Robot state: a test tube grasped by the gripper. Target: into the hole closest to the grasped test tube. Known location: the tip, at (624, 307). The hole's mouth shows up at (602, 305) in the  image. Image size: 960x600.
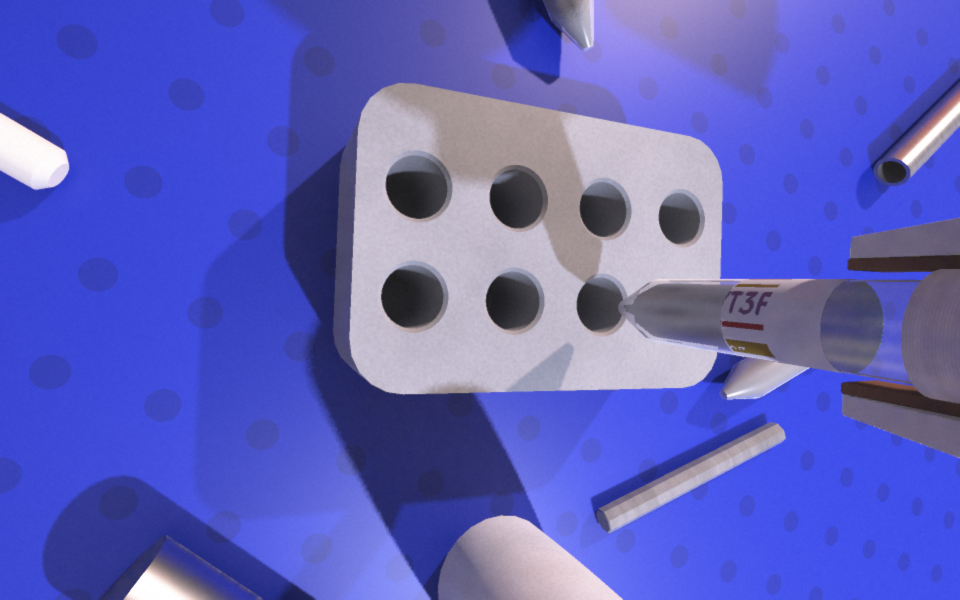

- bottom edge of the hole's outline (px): (602, 332)
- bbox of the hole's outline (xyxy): [578, 277, 625, 332]
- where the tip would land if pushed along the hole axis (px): (600, 307)
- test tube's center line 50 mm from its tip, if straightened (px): (842, 310)
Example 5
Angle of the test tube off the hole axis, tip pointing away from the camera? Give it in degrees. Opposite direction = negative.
-1
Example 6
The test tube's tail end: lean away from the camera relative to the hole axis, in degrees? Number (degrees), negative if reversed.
+1
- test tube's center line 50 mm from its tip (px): (844, 326)
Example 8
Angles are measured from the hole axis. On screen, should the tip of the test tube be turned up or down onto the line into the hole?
down
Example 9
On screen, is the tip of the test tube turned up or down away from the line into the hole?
up
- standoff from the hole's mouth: 10 mm
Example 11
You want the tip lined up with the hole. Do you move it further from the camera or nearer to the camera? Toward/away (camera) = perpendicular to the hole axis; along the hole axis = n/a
further
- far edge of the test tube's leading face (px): (630, 307)
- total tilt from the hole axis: 3°
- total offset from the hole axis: 1 mm
